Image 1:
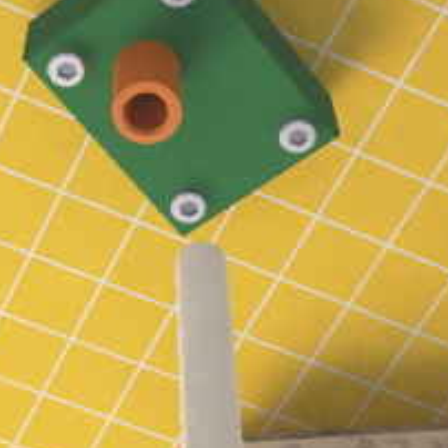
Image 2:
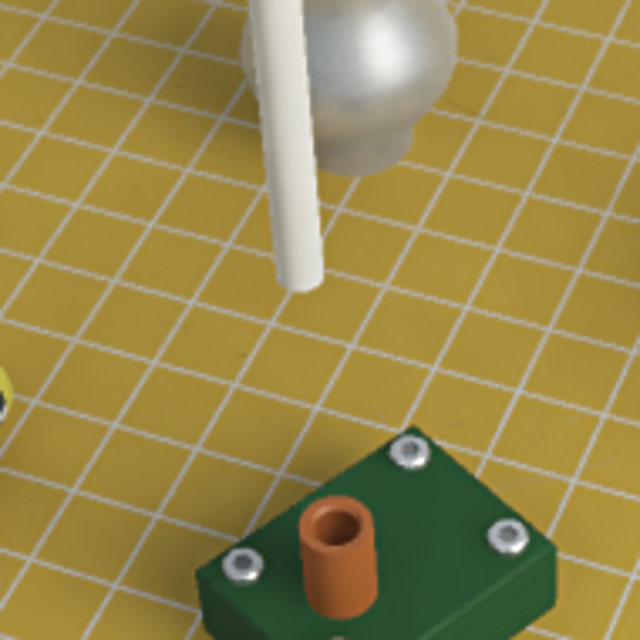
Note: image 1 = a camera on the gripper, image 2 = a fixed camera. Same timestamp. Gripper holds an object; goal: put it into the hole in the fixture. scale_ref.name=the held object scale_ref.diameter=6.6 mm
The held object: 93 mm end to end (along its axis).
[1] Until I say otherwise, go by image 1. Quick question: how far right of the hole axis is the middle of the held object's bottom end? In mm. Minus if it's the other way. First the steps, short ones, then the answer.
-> Tip at x=201, y=262, hole at x=146, y=113
Gap along the axis ≈ 46.8 mm
Pushed straight in, it lands at x=191, y=101
Its miss has a component of 45.0 px right
Scale that way ≈ 6.25 px/mm
Offset = 45.0 / 6.25 = 7.2 mm
Answer: 7.2
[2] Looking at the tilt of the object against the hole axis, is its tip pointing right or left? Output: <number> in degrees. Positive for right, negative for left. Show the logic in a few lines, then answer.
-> Tip at x=201, y=262
30 mm back along its center line: x=210, y=409
If it were straight, that would be at x=210, y=409
The difference has a component of 0.0 px right
At about 8.87 px/mm, that's 0.0 / 8.87 = 0.0 mm
Its back end leans asin(0.0 / 30) = 0° that way
Answer: 0
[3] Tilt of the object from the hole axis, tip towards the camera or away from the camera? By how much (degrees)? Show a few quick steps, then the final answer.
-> Tip at x=201, y=262
30 mm back along its center line: x=210, y=409
If it were straight, that would be at x=210, y=409
The difference has a component of 0.0 px towards the camera
At about 6.91 px/mm, that's 0.0 / 6.91 = 0.0 mm
Its back end leans asin(0.0 / 30) = 0° that way
Answer: 0°
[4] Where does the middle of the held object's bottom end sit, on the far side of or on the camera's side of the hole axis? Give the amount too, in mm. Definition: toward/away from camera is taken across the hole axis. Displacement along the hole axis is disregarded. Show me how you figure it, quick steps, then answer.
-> Image 1: tip at x=201, y=262, hole at x=146, y=113
Image 2: tip at x=300, y=274, hole at x=335, y=525
Let g be the gap along the axis, d the offset away from image 1's camera, and s the offset to the right in image 1
s ≈ 7.2 mm
In image 1 it looks 19.5 mm out along the axis: 0.46 g + 0.89 d - 0.03 s = 19.5
In image 2 it looks 35.1 mm out along the axis: 0.63 g + 0.78 s = 35.1
Solving: g = 46.8 mm, d = -2.0 mm
Answer: 2.0 mm to the camera's side
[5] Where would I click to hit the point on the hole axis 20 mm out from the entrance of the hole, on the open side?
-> x=146, y=175
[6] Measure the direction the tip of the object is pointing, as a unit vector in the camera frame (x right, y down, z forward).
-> [0.02, -0.52, 0.85]
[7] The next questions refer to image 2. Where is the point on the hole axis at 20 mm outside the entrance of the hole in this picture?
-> x=328, y=438
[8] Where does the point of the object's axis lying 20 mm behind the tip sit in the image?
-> x=290, y=170
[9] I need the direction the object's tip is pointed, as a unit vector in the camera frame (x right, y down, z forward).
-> [0.05, 0.68, 0.73]
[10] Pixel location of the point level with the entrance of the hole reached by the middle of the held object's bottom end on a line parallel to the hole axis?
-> x=320, y=489
